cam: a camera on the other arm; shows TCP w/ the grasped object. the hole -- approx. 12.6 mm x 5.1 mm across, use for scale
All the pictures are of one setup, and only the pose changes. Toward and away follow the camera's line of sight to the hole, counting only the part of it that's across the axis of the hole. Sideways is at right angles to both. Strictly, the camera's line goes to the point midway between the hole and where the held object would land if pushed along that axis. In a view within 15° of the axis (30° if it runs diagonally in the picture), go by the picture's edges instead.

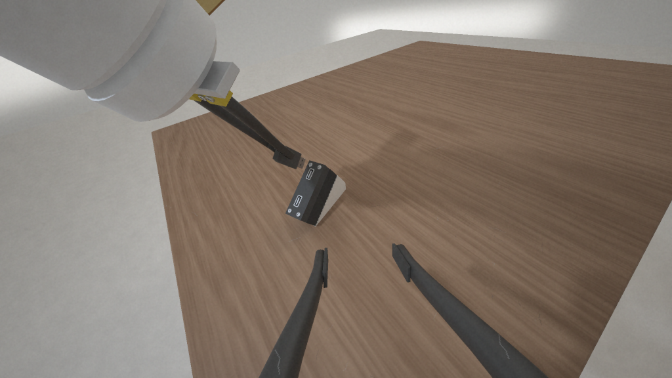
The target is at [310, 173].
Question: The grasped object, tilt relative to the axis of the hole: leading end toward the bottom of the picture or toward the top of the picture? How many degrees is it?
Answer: Up, 9°
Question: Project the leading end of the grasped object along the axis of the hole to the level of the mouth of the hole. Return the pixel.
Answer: [311, 170]
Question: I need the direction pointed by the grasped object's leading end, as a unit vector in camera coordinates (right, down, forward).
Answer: [0.44, 0.15, 0.89]

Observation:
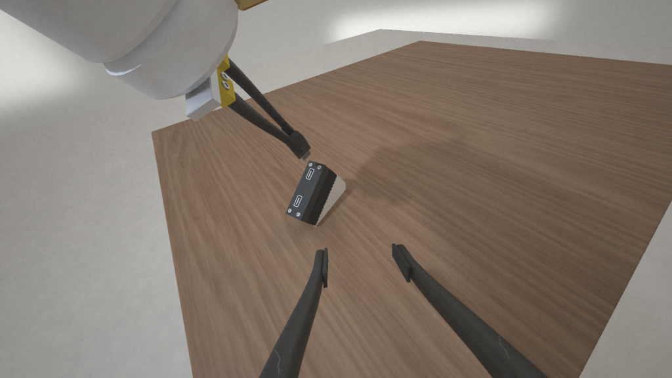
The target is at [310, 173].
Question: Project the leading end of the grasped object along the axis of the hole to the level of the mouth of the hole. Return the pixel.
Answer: [315, 164]
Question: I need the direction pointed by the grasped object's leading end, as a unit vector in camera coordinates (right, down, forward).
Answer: [0.19, 0.28, 0.94]

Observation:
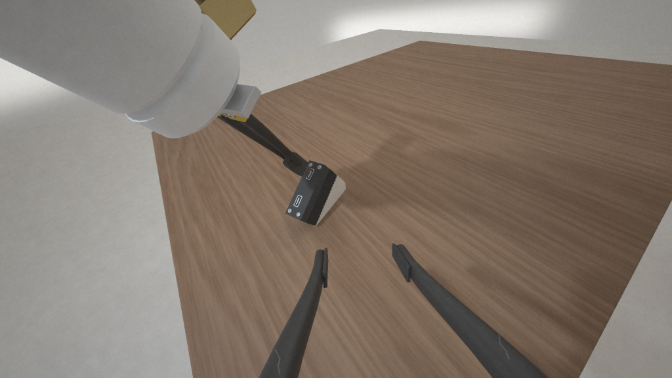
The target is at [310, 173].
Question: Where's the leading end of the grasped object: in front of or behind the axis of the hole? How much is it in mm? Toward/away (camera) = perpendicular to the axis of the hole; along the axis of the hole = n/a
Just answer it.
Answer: 0.0 mm
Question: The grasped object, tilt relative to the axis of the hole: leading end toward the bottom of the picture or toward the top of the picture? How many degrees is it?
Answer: 0°
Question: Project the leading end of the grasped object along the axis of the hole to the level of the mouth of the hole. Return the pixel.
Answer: [310, 173]
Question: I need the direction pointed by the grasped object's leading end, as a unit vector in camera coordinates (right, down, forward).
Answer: [0.38, 0.29, 0.88]

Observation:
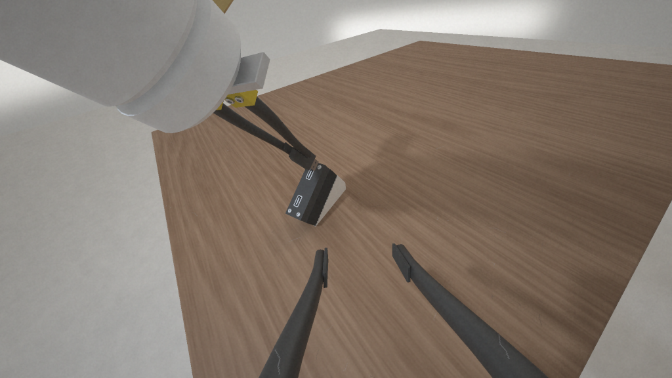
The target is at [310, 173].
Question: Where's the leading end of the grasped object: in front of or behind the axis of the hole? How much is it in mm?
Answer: In front, 9.9 mm
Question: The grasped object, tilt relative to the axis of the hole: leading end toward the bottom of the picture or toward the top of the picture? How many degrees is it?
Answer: Up, 3°
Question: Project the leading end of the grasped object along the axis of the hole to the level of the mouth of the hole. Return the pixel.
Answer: [321, 170]
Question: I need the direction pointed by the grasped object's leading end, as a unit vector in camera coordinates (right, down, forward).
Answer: [0.39, 0.25, 0.89]

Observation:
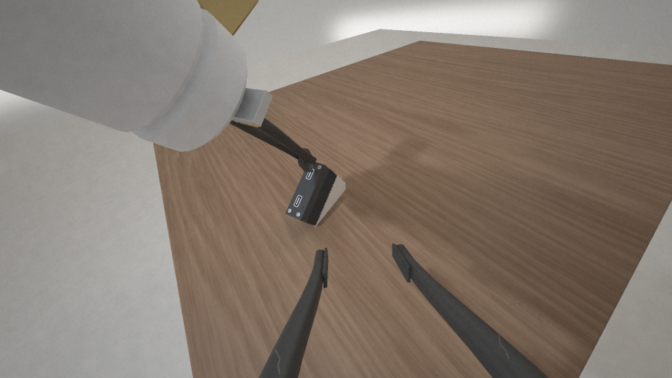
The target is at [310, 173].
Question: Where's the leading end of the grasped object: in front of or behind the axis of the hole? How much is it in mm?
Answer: In front, 3.4 mm
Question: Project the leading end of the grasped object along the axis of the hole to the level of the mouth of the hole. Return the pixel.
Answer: [315, 170]
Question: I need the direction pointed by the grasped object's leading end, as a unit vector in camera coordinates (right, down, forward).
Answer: [0.08, 0.18, 0.98]
